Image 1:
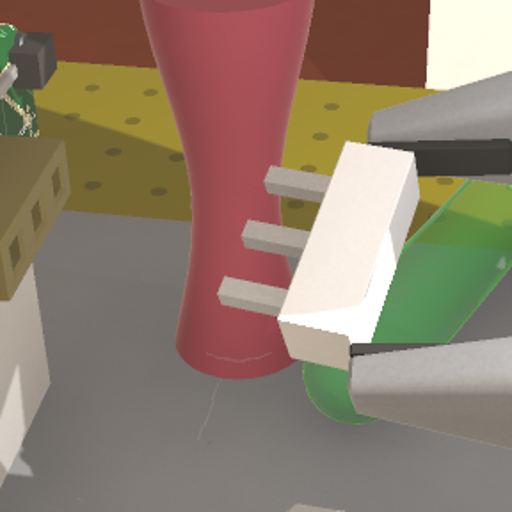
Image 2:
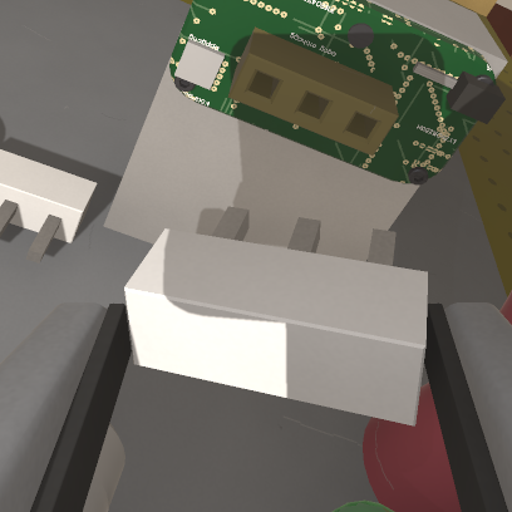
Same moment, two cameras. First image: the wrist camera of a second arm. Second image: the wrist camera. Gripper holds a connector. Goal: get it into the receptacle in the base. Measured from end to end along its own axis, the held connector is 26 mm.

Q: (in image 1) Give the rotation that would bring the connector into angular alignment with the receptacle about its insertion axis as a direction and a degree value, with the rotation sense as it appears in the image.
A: clockwise 25 deg

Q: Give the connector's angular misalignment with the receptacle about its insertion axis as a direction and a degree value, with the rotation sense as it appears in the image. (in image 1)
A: anticlockwise 25 deg

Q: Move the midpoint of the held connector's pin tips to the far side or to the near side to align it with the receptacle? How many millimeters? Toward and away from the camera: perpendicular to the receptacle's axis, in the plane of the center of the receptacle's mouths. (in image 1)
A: far side, 0.4 mm

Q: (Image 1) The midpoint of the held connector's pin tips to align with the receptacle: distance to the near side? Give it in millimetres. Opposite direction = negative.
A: -0.4

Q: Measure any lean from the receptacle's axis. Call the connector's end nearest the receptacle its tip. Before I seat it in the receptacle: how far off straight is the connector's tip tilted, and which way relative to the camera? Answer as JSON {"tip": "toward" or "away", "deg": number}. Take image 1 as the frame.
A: {"tip": "away", "deg": 10}

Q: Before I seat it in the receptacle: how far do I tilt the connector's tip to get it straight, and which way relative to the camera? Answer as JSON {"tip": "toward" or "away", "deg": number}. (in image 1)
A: {"tip": "toward", "deg": 10}

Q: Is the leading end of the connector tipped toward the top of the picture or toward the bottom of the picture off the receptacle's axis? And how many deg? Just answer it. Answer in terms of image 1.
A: up, 7 degrees

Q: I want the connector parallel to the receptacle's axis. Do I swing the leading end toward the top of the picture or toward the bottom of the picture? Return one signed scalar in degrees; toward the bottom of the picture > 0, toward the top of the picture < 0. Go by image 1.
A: 7
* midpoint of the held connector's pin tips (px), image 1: (246, 233)
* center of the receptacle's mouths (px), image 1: (39, 216)
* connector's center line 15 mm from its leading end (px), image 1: (326, 249)
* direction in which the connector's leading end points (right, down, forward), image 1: [-0.93, -0.19, 0.32]
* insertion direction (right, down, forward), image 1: [-0.99, -0.08, 0.15]
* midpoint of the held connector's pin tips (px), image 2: (309, 228)
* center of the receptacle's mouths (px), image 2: (313, 107)
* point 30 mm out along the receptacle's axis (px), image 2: (312, 196)
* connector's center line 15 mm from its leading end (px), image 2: (287, 293)
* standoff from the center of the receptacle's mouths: 38.1 mm
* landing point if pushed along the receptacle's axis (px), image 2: (311, 106)
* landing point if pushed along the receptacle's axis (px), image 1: (38, 218)
